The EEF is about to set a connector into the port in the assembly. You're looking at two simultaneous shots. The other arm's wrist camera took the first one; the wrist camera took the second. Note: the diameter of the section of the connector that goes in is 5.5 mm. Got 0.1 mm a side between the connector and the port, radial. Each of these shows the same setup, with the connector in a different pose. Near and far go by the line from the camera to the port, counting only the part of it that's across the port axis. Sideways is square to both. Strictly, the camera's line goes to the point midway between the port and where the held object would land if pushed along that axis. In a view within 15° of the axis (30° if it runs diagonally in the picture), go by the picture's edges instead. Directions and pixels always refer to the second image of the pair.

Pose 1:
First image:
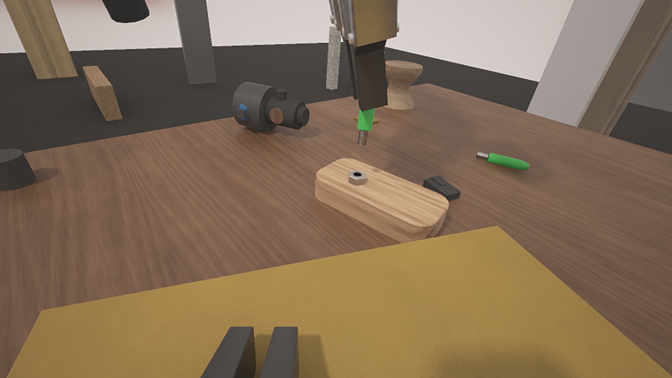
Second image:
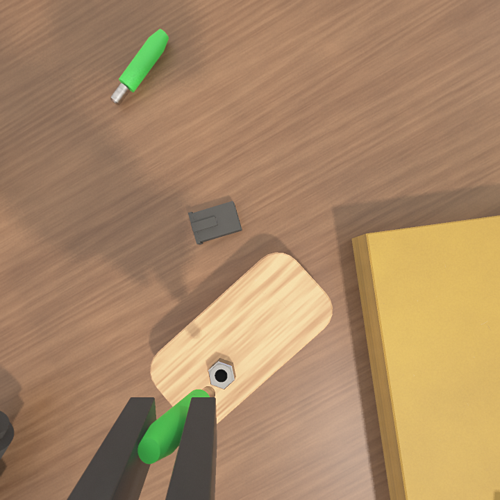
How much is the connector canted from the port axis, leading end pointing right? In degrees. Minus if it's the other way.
8.7
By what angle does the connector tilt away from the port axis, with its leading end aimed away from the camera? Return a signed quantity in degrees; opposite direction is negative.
0.5
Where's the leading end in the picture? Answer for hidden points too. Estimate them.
(209, 392)
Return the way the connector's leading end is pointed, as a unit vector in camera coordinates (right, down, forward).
[0.20, 0.11, 0.97]

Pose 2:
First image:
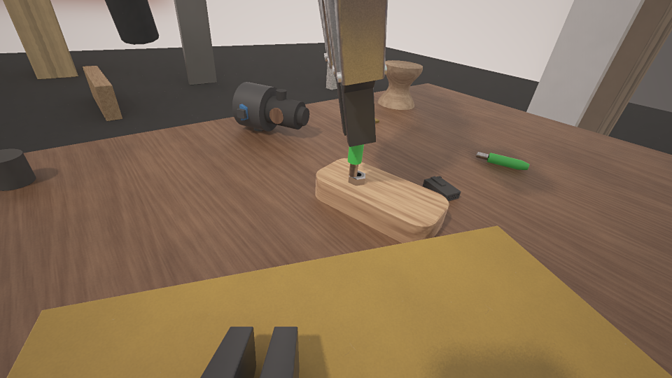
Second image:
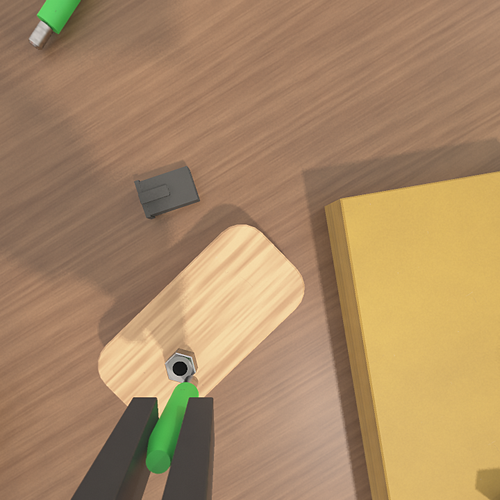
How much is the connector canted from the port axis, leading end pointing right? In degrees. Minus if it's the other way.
0.0
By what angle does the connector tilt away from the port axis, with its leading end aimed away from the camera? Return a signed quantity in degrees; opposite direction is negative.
0.0
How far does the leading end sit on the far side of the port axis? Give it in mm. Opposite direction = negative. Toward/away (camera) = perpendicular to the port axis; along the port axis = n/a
2
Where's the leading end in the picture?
(191, 381)
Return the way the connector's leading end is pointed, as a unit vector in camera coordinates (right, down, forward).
[0.00, -0.03, 1.00]

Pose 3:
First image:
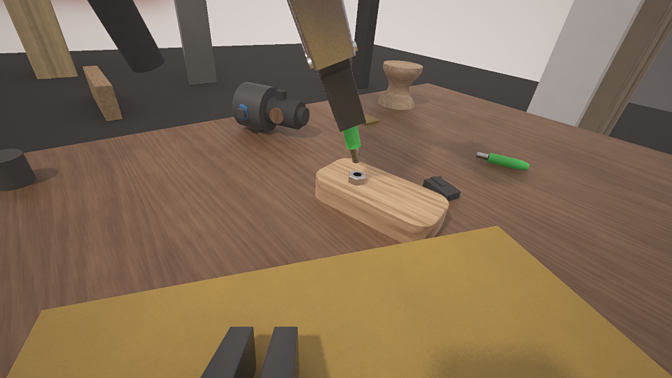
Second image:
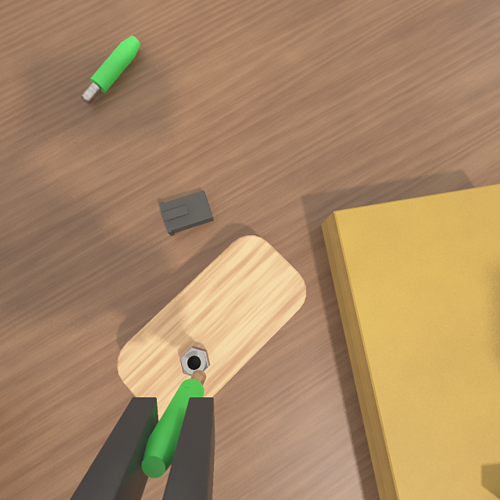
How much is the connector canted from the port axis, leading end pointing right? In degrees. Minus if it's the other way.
5.5
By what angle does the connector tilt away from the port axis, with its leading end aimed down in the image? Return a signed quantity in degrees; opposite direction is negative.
-15.7
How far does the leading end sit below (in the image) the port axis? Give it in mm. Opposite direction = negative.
3
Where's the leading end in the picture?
(199, 375)
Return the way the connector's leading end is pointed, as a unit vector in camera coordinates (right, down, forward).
[0.10, -0.11, 0.99]

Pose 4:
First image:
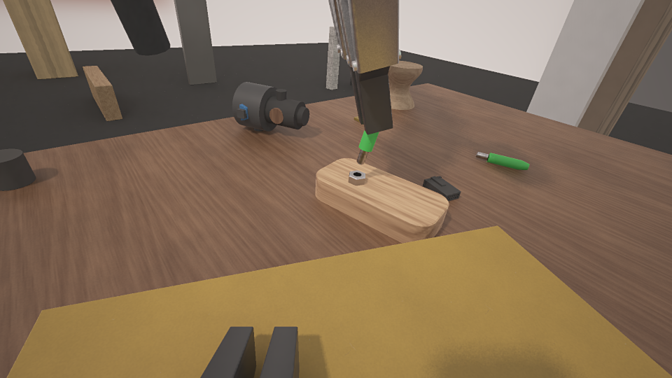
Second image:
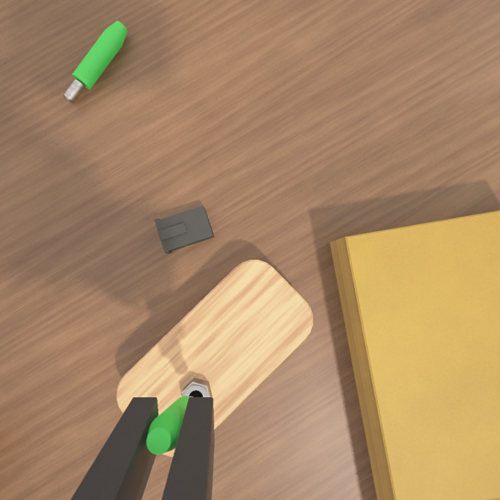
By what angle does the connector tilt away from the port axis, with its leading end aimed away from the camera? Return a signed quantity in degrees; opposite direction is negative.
11.0
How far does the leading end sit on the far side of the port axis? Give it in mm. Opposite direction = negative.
-1
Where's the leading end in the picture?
(190, 403)
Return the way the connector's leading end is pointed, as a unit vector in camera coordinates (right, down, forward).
[0.00, 0.26, 0.97]

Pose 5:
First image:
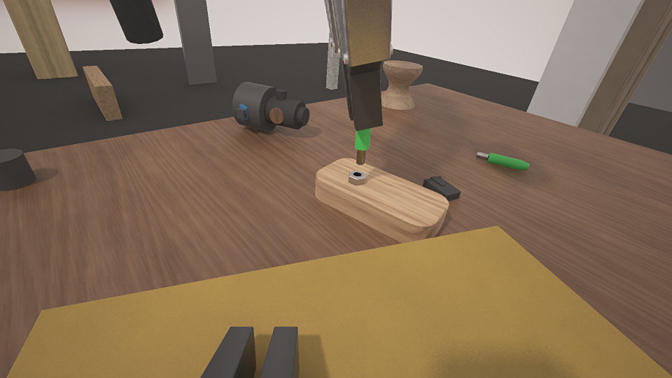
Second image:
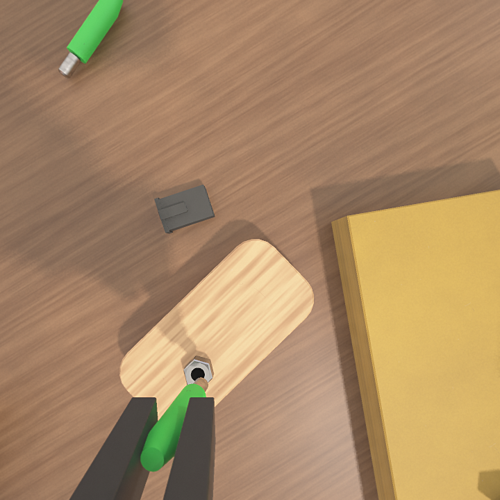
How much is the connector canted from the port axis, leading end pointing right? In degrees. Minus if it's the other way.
6.5
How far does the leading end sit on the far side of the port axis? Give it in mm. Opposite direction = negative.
-1
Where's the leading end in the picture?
(201, 383)
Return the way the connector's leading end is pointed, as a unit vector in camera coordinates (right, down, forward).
[0.12, 0.00, 0.99]
